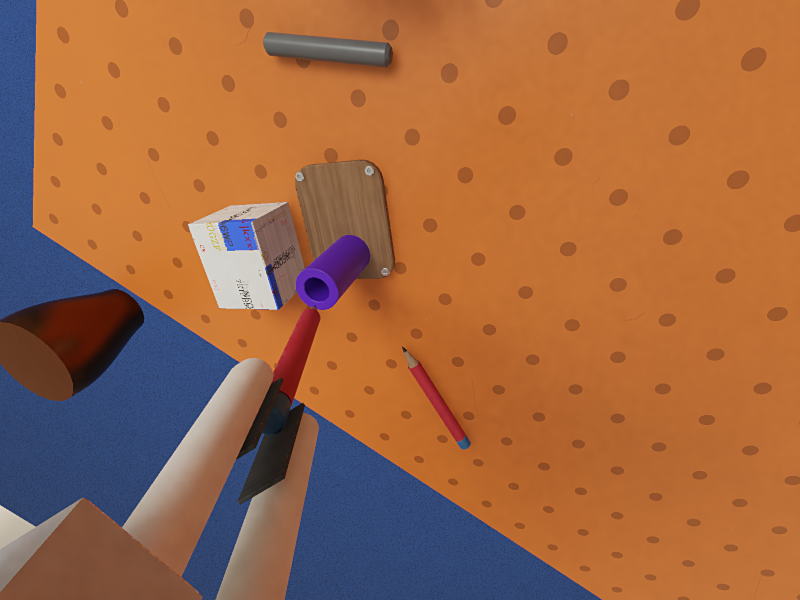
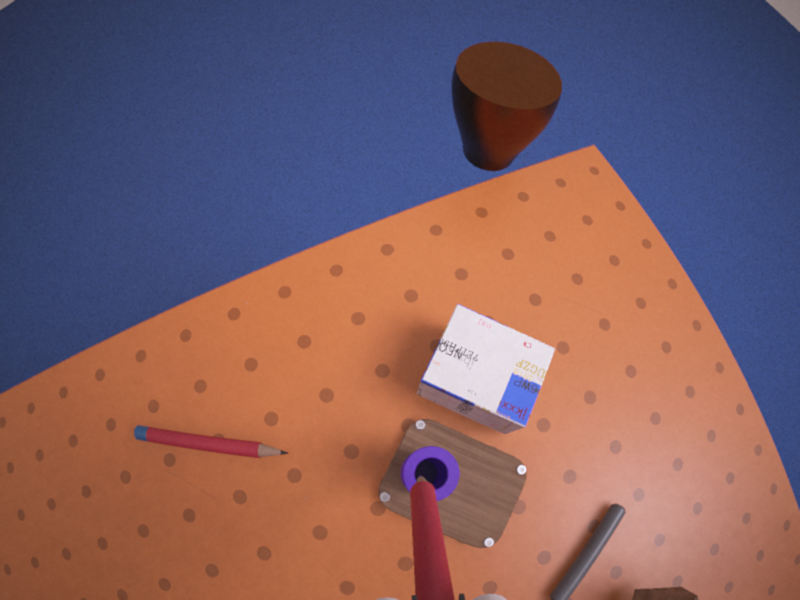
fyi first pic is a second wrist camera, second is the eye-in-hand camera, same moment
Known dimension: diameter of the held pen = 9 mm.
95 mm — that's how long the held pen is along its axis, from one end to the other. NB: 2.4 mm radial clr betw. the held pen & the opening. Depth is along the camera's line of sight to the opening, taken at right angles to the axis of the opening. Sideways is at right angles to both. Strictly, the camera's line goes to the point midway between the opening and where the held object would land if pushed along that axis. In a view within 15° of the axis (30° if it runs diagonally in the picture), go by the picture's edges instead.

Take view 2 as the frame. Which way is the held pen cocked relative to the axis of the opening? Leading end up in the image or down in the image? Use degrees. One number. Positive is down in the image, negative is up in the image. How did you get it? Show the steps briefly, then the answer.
Leading end at x=420, y=475
50 mm back along its center line: x=428, y=539
If it were straight, that would be at x=431, y=478
The difference has a component of 62.7 px down in the image
At about 3.37 px/mm, that's 62.7 / 3.37 = 18.6 mm
Its back end leans asin(18.6 / 50) = 22° that way, so its leading end points up in the image
So: -22

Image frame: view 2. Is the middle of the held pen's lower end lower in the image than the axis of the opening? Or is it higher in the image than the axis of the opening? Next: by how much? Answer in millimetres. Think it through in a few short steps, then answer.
Leading end at x=420, y=475, opening at x=431, y=473
Gap along the axis ≈ 9.1 mm
Pushed straight in, it lands at x=419, y=475
Its miss has a component of 1.4 px down in the image
Scale that way ≈ 2.36 px/mm
Offset = 1.4 / 2.36 = 0.6 mm
So: 0.6 mm lower

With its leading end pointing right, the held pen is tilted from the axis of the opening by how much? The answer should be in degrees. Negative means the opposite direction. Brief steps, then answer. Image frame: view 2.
Leading end at x=420, y=475
50 mm back along its center line: x=428, y=539
If it were straight, that would be at x=431, y=478
The difference has a component of 3.1 px left
At about 3.5 px/mm, that's 3.1 / 3.5 = 0.9 mm
Its back end leans asin(0.9 / 50) = 1° that way, so its leading end points right
So: 1

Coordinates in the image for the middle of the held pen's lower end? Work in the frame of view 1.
x=315, y=306

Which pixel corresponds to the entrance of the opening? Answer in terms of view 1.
x=316, y=290

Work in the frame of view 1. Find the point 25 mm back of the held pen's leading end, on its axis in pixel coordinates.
x=307, y=325

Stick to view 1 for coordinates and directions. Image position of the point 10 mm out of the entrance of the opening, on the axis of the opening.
x=307, y=299

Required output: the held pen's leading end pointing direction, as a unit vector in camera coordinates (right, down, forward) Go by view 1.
[-0.07, -0.31, 0.95]

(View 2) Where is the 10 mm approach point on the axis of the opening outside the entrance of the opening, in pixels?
x=433, y=474

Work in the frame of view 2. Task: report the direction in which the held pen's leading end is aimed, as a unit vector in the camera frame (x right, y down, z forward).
[0.00, 0.00, 1.00]

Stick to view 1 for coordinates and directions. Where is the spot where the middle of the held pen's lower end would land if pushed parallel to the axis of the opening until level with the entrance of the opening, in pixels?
x=323, y=297

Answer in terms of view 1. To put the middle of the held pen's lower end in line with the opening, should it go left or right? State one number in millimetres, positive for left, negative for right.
5.0

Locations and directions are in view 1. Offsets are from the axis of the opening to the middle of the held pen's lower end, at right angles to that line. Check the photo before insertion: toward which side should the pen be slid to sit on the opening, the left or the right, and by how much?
The left, 5.0 mm
